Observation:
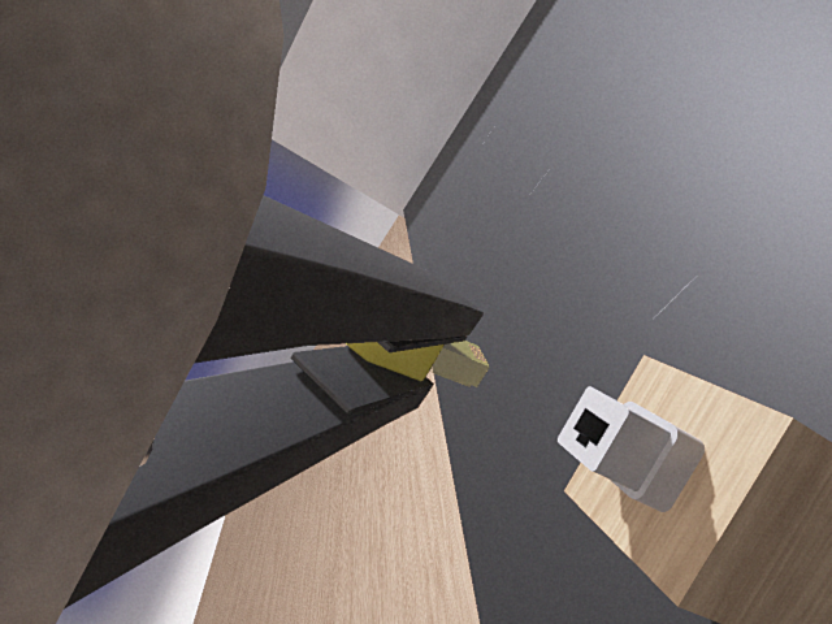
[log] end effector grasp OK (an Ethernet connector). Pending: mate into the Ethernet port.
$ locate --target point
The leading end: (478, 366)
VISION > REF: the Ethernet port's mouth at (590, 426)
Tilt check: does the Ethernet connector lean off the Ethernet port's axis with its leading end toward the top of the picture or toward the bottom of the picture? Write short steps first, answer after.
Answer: Leading end at (478, 366)
10 mm back along its center line: (446, 353)
If it were straight, that would be at (447, 350)
The difference has a component of 3.3 px toward the bottom of the picture
At about 3.84 px/mm, that's 3.3 / 3.84 = 0.9 mm
Its tail end leans asin(0.9 / 10) = 5° that way, so its leading end points toward the top of the picture
=> up
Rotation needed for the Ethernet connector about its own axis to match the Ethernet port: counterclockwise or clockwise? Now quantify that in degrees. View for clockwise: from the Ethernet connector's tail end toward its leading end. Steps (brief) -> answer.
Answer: Across its leading end, its midline runs from (470, 379) to (486, 352)
Matched to the Ethernet port, that would run from (471, 381) to (485, 351)
So it's rolled about 13° clockwise
=> counterclockwise, 13°
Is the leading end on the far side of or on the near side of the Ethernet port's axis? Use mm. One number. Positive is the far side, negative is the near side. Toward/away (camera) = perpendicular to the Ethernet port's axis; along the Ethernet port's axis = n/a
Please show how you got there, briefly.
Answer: Leading end at (478, 366), Ethernet port at (590, 426)
Gap along the axis ≈ 36.3 mm
Pushed straight in, it lands at (579, 418)
Its miss has a component of 14.1 px to the far side
Scale that way ≈ 2.38 px/mm
Offset = 14.1 / 2.38 = 5.9 mm
=> 5.9
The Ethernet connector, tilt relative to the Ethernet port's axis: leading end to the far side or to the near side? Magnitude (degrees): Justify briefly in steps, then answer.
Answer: If it were straight, the Ethernet connector would be seen about 63° from end-on
It's seen about 64° from end-on
Its tail end leans 64 - 63 = 1° to the far side, so its leading end points to the near side
=> near side, 1°
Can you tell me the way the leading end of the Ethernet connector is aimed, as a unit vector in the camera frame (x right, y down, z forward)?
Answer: [0.88, 0.37, 0.31]
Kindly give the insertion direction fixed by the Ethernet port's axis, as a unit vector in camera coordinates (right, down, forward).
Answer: [0.84, 0.44, 0.32]
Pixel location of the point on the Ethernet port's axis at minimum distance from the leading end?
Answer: (486, 373)
